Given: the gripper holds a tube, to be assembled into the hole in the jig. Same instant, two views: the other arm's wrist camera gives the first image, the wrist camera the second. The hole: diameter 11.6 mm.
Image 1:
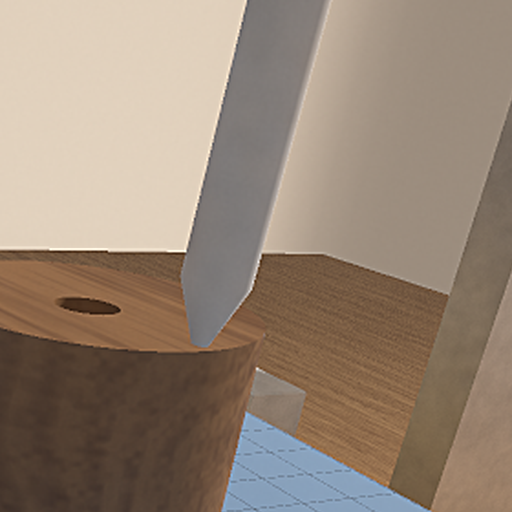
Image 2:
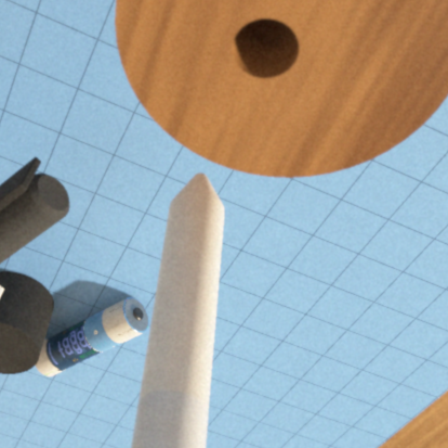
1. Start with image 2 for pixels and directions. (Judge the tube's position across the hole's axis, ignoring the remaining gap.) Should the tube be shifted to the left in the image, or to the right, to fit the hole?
It should be shifted to the right.
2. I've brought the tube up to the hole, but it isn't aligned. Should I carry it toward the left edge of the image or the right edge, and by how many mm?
The right edge, 9.8 mm
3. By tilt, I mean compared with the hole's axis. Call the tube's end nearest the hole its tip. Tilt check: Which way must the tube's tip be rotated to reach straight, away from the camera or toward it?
The tip must be rotated 2° away from the camera.
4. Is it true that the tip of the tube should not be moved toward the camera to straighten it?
Yes
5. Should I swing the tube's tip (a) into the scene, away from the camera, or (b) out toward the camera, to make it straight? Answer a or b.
a
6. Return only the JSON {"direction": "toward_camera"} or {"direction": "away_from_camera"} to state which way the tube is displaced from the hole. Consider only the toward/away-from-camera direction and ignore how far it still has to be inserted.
{"direction": "away_from_camera"}
